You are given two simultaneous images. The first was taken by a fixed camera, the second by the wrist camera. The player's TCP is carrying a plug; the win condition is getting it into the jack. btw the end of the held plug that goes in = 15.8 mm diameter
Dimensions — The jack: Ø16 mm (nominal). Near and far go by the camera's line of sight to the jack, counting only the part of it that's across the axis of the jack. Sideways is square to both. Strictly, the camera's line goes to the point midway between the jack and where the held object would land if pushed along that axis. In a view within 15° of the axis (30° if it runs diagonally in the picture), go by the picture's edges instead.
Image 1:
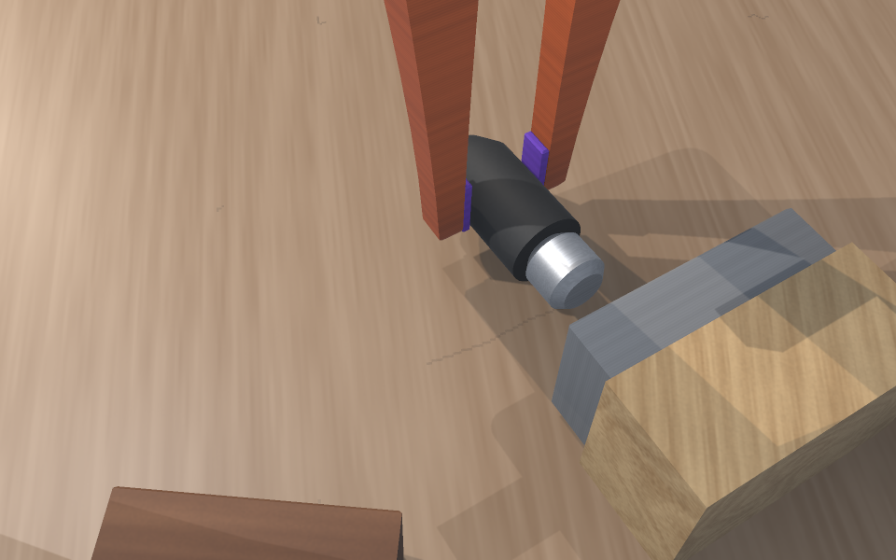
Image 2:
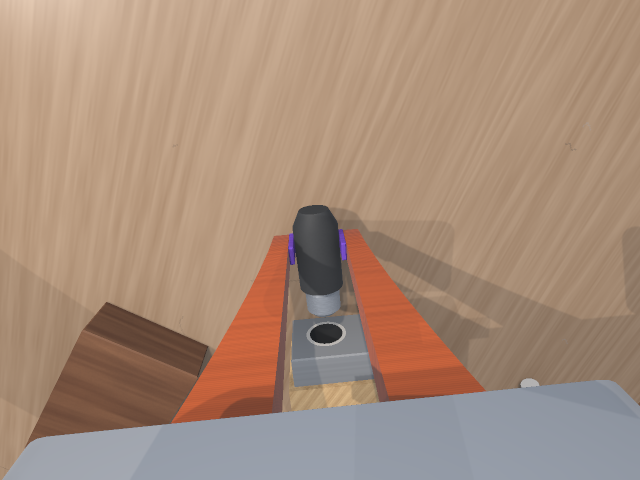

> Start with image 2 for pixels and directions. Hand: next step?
It's lined up and straight, so slide it straight in.
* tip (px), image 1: (583, 291)
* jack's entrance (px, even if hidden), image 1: (618, 333)
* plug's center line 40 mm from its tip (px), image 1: (484, 181)
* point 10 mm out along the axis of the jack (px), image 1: (591, 301)
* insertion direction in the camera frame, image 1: [0.52, 0.70, -0.48]
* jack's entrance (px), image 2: (326, 333)
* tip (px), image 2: (324, 310)
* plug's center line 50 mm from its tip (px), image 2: (313, 210)
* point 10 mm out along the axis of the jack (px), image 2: (324, 316)
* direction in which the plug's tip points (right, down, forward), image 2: [0.09, 0.92, 0.38]
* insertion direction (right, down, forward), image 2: [0.06, 0.91, 0.40]
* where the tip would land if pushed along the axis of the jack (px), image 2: (326, 333)
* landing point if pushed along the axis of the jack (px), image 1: (618, 333)
